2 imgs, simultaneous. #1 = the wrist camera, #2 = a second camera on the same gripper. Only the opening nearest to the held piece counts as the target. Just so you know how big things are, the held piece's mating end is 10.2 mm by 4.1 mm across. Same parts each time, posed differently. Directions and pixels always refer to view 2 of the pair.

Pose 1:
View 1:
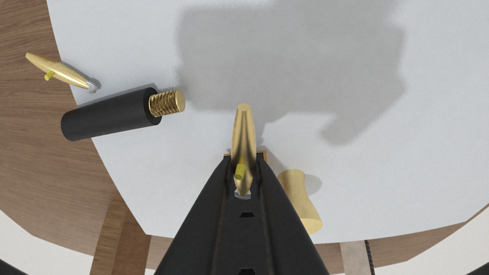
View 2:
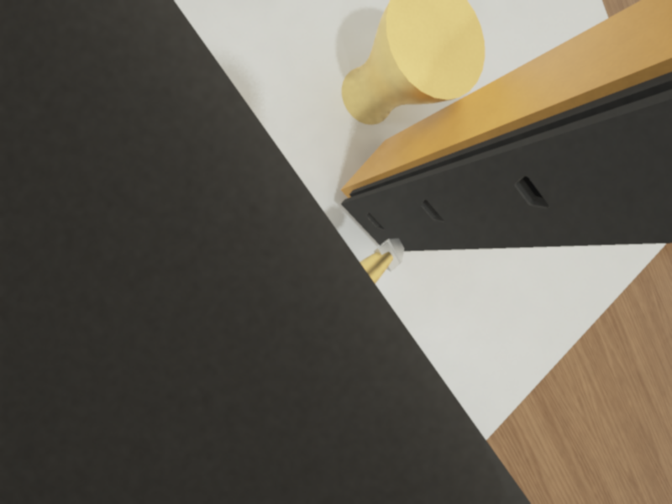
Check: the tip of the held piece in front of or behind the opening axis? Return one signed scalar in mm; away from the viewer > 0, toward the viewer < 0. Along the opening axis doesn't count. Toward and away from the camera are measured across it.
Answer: 4.4
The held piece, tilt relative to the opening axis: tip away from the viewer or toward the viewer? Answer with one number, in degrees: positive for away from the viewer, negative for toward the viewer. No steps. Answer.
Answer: 4
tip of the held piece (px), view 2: (399, 243)

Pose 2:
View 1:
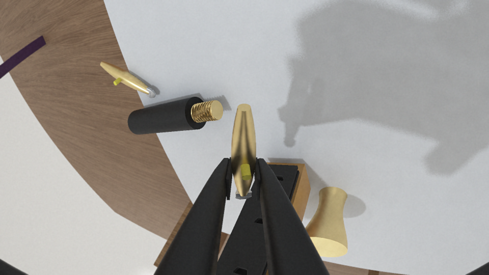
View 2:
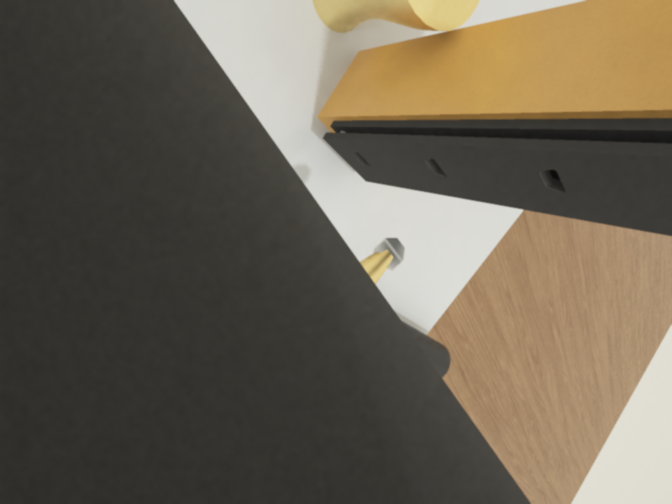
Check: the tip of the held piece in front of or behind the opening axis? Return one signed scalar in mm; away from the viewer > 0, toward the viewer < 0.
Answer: 2.7
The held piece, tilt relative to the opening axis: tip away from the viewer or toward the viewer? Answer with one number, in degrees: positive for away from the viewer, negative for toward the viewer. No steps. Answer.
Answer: 15
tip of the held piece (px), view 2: (399, 243)

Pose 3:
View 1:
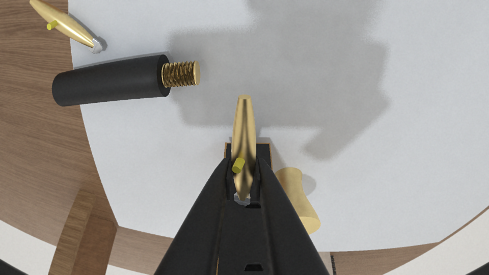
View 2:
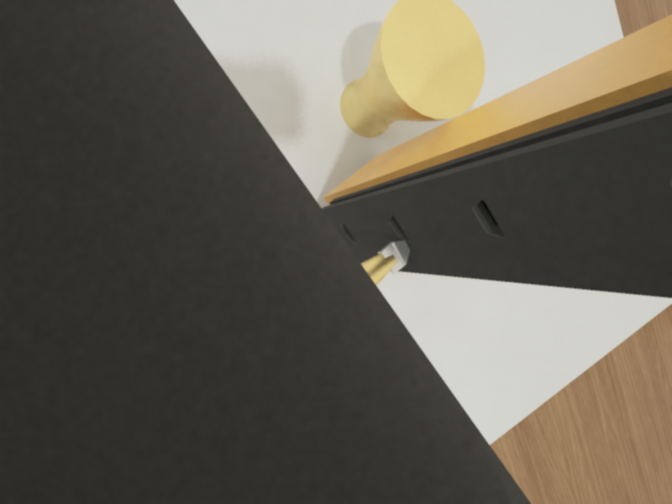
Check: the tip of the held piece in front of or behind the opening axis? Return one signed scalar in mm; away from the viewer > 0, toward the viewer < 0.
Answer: 2.6
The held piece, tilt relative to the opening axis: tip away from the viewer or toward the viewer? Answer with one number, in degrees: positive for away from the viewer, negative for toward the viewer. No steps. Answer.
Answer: -8
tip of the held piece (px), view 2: (406, 244)
